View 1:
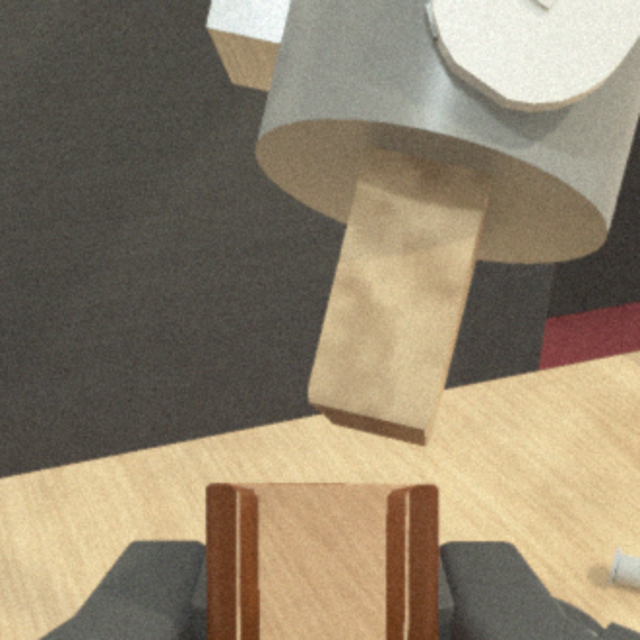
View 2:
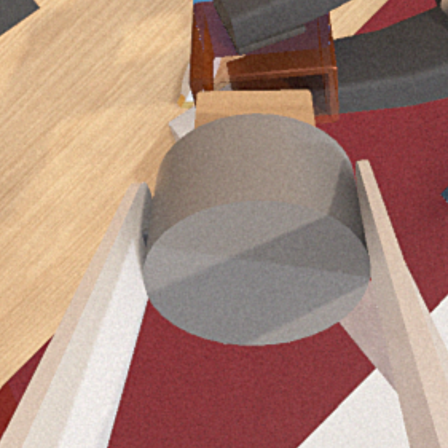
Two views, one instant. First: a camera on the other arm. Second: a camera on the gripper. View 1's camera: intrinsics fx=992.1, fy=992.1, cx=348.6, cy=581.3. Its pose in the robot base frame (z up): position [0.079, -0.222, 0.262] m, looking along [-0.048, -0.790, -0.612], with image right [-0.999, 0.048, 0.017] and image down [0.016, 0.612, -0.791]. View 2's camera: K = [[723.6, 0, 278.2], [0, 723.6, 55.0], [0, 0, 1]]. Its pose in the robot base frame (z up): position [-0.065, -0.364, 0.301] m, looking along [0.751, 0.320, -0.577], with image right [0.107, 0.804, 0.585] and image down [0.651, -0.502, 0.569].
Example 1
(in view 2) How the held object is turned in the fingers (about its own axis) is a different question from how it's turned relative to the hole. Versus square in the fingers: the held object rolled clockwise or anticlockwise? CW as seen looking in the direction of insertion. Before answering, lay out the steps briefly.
Across its tip, its midline runs from [201, 111] to [306, 110]
Square in the fingers, that would run from [202, 116] to [306, 105]
So it's rolled about 6° clockwise
Final answer: Clockwise
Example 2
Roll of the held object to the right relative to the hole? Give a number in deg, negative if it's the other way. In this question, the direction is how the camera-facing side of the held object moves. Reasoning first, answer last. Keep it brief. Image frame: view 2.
Across its tip, its midline runs from [201, 111] to [306, 110]
Matched to the hole, that would run from [202, 116] to [306, 105]
So it's rolled about 6° to the right
Final answer: 6
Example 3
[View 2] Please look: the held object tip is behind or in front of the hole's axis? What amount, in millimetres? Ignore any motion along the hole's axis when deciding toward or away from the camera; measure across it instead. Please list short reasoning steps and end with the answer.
View 2: tip at [254, 111], hole at [266, 102]
View 1: tip at [373, 427], hole at [323, 487]
Let g be the gap along the axis, d the offset away from view 2's camera, and s the offset to the right in view 2
s ≈ -3.0 mm
In view 2 it looks 1.9 mm out along the axis: 0.78 g + 0.62 d + 0.01 s = 1.9
In view 1 it looks 5.7 mm across the axis (right is positive): -1.0 d - 0.08 s = 5.7
Solving: g = 6.8 mm, d = -5.5 mm
Final answer: In front, 5.5 mm
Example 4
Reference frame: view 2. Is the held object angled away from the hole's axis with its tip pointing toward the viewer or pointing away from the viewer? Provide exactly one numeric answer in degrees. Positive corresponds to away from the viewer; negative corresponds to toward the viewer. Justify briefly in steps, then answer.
Tip at [254, 111]
30 mm back along its center line: [256, 205]
If it were straight, that would be at [257, 226]
The difference has a component of 17.7 px toward the viewer
At about 2.51 px/mm, that's 17.7 / 2.51 = 7.1 mm
Its back end leans asin(7.1 / 30) = 14° that way, so its tip points away from the viewer
Final answer: 14
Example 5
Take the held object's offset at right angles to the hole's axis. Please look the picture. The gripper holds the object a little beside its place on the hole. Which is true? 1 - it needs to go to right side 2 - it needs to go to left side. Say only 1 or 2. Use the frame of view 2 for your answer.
1
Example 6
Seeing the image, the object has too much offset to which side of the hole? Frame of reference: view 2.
The left
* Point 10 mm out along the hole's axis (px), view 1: [323, 395]
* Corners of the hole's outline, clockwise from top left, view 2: [202, 87], [324, 76], [327, 116], [212, 126]
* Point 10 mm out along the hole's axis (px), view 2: [268, 135]
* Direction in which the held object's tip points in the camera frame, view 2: [-0.04, -0.56, 0.83]
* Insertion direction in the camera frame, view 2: [-0.04, -0.74, 0.67]
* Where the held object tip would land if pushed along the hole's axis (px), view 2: [253, 88]
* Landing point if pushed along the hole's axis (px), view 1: [373, 487]
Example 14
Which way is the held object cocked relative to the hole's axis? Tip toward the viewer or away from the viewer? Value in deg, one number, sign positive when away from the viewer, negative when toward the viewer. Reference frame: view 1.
1
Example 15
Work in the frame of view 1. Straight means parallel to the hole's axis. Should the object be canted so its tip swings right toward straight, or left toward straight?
Right
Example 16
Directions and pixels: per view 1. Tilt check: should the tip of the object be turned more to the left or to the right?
right
